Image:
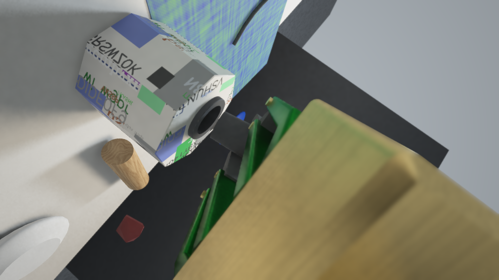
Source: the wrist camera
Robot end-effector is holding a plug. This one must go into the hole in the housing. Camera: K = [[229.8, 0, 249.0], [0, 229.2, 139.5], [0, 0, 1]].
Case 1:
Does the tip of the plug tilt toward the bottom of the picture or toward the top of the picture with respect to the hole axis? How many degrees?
Down, 8 degrees
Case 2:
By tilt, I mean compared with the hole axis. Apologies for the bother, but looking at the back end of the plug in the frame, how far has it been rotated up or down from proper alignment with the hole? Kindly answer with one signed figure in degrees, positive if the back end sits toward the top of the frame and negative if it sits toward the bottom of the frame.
+8°
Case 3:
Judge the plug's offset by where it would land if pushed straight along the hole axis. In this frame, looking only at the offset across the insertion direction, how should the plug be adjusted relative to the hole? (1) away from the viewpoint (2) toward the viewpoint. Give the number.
2
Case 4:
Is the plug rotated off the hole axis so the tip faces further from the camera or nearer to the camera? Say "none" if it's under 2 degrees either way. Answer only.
Nearer
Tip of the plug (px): [217, 124]
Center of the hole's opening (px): [209, 120]
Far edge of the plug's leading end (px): [218, 125]
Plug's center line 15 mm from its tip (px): [237, 135]
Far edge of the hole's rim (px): [213, 123]
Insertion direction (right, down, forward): [-0.79, -0.61, 0.11]
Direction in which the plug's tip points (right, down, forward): [-0.87, -0.49, -0.03]
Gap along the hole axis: 5 mm
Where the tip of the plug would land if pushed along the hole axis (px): [212, 120]
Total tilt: 12 degrees
